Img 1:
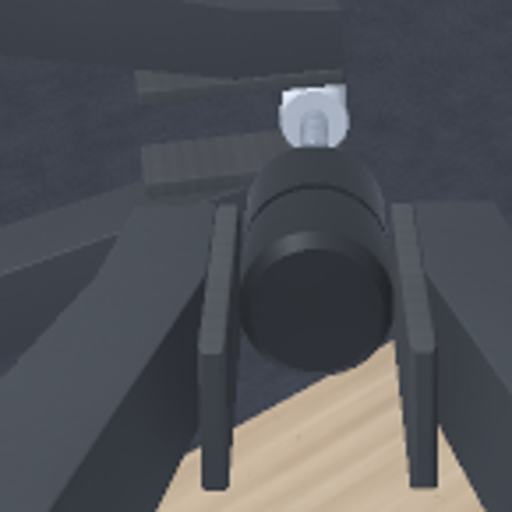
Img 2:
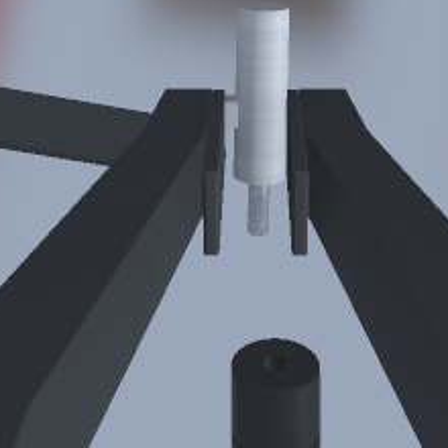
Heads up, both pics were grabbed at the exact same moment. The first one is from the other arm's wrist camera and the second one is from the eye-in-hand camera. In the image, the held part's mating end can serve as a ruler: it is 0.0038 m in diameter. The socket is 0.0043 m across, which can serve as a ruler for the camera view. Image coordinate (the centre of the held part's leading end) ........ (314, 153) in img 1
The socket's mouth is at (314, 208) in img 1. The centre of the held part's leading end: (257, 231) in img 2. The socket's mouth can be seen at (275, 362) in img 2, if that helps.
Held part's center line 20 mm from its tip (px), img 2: (260, 119)
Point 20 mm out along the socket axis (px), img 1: (313, 142)
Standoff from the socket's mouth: 23.3 mm
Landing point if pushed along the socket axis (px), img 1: (316, 231)
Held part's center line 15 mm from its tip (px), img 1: (314, 108)
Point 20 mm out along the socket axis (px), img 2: (274, 250)
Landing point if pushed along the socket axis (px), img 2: (258, 362)

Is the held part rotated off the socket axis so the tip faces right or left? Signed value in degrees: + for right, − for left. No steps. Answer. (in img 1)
0
